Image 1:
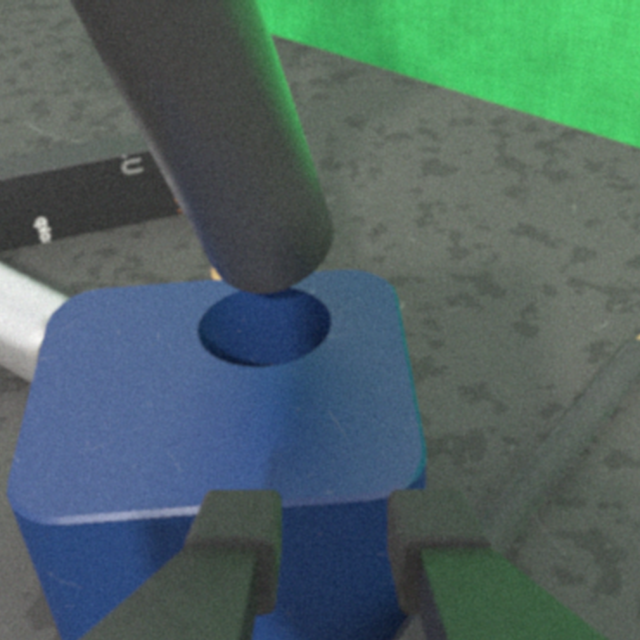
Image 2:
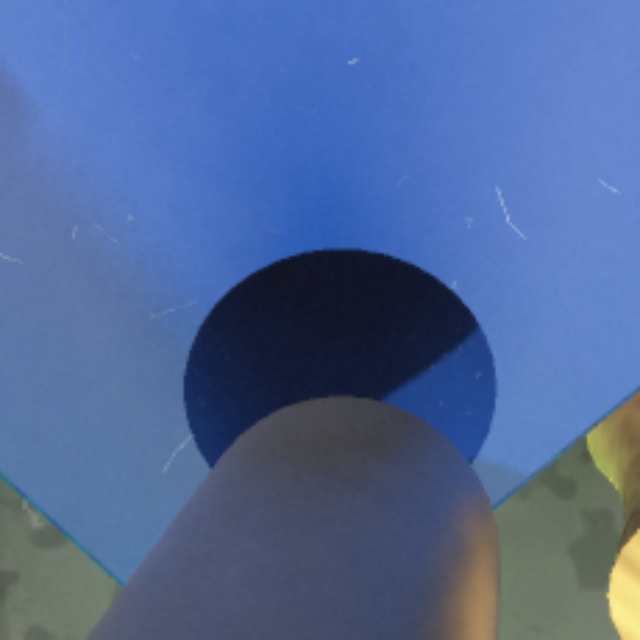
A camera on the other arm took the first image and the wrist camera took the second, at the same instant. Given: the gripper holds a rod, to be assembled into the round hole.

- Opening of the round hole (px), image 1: (264, 324)
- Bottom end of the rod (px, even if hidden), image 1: (273, 244)
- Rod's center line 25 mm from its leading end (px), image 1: (240, 168)
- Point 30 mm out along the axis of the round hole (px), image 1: (250, 206)
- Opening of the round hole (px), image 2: (340, 391)
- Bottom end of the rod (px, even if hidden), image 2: (345, 551)
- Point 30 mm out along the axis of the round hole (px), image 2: (348, 577)
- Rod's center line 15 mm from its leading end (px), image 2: (332, 591)
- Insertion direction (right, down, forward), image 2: [0.00, -0.26, 0.97]
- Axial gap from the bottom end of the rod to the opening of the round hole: 18.1 mm
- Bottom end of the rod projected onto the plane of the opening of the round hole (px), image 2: (341, 442)
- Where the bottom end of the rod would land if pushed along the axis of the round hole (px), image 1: (280, 312)

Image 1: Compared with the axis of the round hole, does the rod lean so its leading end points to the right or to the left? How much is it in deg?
11° right

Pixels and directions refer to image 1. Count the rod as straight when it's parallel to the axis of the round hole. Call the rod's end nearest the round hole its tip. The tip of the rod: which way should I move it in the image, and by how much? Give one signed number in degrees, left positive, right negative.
11°

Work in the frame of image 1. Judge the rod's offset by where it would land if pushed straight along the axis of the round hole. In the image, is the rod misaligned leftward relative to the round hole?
No

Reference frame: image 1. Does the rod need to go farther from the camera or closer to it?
Closer to the camera, by 3.9 mm.

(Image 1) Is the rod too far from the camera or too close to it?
Too far from the camera, by 3.9 mm.

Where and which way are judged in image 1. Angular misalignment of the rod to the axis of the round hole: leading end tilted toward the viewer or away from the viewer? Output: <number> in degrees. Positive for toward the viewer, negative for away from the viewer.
-19

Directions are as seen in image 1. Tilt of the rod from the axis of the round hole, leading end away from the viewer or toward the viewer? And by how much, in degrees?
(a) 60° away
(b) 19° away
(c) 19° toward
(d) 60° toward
b
